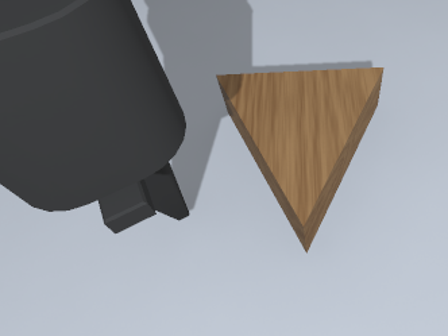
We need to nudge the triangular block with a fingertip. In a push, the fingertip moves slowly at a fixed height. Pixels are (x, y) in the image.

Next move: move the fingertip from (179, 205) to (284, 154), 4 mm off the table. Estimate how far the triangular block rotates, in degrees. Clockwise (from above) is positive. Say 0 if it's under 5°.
0
